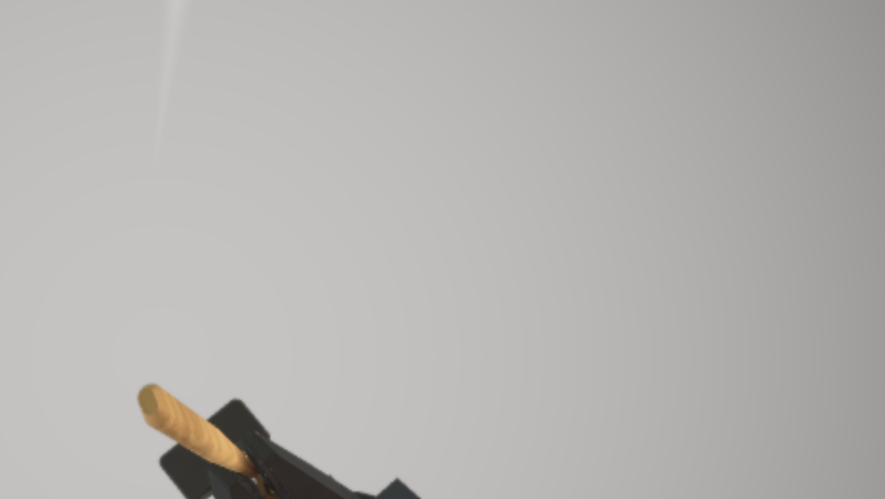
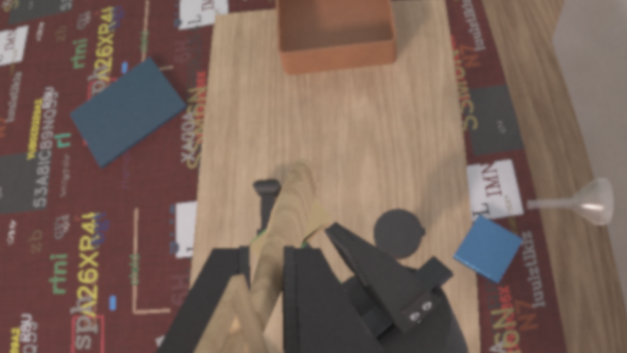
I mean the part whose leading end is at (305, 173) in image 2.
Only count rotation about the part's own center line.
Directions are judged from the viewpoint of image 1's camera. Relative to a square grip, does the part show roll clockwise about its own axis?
Yes

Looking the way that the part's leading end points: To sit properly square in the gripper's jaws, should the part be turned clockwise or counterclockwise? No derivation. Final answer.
Clockwise

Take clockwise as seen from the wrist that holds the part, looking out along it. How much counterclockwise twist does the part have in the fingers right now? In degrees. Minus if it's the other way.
16
